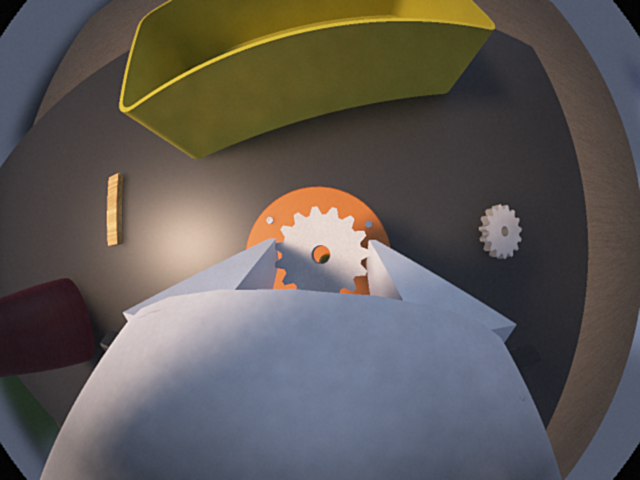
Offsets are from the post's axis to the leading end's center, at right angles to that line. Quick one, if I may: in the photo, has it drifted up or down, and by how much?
Up, 4.1 mm
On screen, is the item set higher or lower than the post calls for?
higher
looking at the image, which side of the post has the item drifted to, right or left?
left
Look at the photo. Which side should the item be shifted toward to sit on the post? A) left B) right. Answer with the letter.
B
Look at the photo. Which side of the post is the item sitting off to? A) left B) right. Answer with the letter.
A
